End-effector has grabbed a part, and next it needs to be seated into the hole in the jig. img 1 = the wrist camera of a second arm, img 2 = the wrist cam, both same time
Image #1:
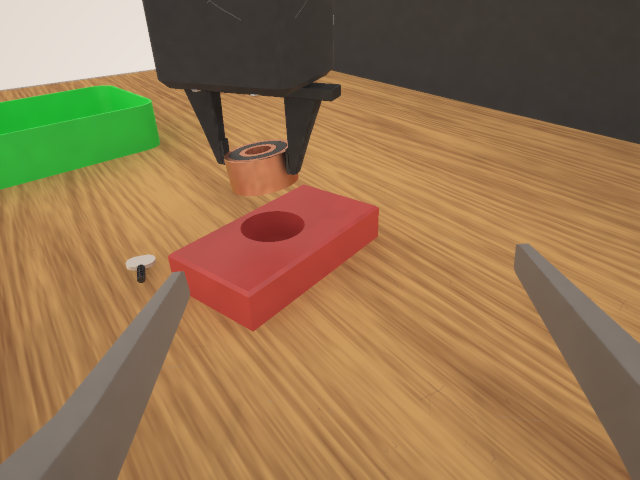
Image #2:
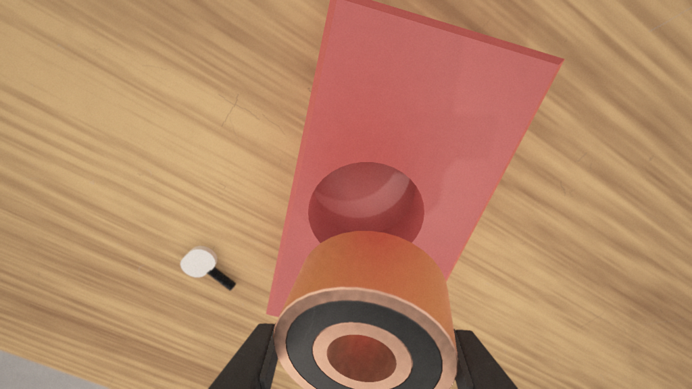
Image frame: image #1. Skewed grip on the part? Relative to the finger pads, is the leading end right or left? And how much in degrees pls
Right, 8.3°

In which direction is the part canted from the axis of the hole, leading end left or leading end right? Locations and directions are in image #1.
Right

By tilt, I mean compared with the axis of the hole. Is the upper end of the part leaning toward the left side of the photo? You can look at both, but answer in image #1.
Yes

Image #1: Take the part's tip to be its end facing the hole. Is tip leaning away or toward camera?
toward

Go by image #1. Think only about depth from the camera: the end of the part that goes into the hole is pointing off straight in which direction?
Toward the camera

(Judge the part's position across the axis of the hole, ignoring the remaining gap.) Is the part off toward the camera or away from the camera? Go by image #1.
toward the camera

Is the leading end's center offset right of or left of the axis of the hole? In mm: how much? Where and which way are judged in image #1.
Left, 2.0 mm
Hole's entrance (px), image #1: (272, 225)
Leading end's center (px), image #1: (265, 182)
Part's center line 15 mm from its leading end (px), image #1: (259, 158)
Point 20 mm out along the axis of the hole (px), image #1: (270, 197)
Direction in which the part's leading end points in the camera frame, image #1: [0.16, 0.88, 0.45]
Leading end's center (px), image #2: (370, 293)
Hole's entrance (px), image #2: (365, 216)
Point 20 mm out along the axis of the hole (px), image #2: (367, 250)
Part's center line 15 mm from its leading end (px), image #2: (363, 340)
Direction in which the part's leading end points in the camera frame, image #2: [0.18, -0.44, 0.88]
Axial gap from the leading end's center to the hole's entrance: 32.1 mm
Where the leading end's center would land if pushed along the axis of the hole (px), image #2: (367, 228)
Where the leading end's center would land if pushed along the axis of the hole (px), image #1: (269, 229)
